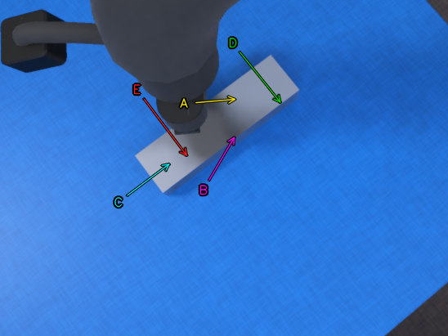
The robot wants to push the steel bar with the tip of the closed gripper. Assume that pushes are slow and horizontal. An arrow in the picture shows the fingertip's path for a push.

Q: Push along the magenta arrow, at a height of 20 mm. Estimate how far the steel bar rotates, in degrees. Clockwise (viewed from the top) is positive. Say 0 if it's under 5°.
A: 0
